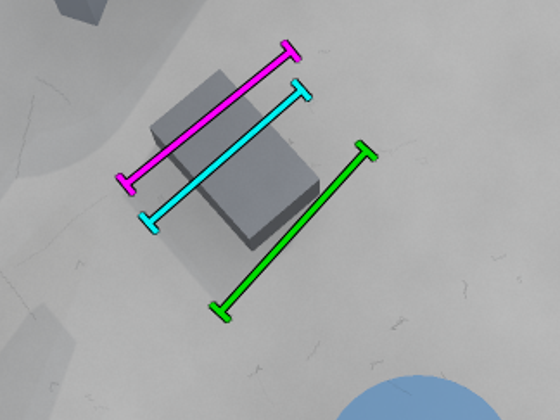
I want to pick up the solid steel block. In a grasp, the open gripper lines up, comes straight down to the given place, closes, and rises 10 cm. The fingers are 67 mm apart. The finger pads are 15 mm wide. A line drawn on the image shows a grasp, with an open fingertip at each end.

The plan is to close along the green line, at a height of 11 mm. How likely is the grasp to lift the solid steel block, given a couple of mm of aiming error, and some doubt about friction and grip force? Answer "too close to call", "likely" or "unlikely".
unlikely
